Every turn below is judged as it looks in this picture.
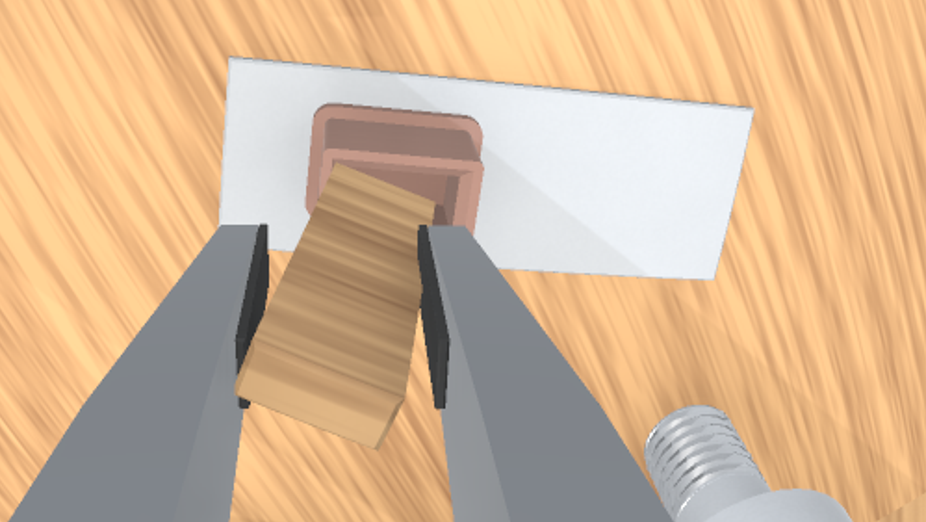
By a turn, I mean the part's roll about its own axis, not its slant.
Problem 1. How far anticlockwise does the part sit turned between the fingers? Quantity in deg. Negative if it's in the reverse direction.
-20.1

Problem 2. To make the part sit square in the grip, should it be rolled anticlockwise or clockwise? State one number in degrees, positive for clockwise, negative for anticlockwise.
-20.1
